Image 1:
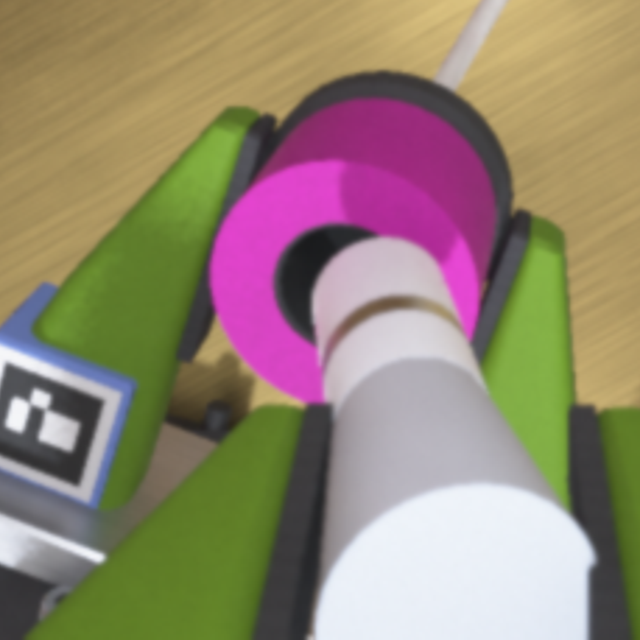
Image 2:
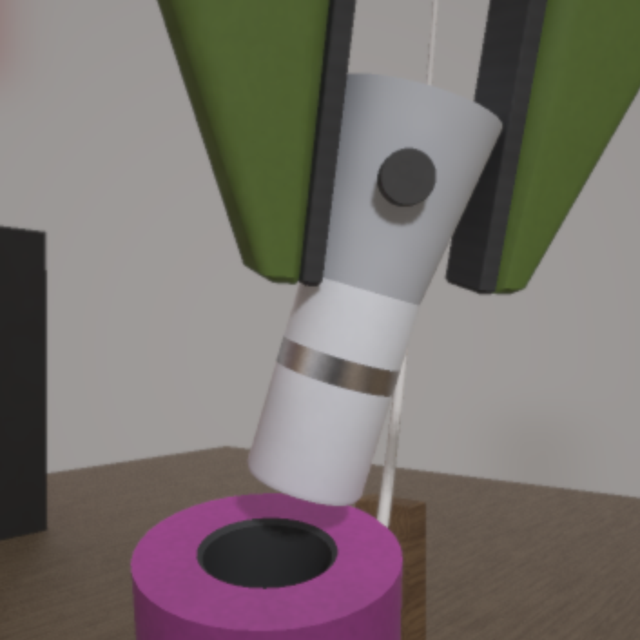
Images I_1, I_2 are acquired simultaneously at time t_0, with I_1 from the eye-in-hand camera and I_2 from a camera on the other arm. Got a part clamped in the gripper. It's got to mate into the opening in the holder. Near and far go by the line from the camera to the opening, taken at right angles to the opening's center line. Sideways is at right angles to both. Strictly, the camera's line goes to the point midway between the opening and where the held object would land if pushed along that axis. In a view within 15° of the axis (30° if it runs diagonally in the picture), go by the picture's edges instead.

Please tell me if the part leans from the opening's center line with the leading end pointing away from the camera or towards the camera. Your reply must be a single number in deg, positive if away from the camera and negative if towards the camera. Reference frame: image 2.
-7

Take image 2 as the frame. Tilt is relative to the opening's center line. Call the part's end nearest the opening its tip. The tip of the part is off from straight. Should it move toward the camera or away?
away
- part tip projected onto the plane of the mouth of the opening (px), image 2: (303, 531)
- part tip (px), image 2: (303, 481)
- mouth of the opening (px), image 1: (342, 289)
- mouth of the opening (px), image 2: (267, 549)
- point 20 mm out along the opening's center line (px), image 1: (284, 417)
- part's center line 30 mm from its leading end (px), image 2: (393, 182)

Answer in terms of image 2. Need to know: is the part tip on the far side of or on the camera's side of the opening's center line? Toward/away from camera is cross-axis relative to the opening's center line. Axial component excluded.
far side

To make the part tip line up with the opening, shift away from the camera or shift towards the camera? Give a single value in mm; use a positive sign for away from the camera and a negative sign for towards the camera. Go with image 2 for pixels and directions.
-3.7
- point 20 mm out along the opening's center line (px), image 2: (263, 344)

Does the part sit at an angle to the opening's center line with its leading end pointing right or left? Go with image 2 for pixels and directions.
left

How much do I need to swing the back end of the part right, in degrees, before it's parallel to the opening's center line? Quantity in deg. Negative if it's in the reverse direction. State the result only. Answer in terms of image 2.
-17
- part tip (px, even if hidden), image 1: (379, 297)
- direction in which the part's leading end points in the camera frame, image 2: [-0.28, 0.95, 0.11]
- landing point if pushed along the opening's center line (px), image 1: (390, 269)

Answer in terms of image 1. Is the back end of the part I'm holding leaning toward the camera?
Yes.
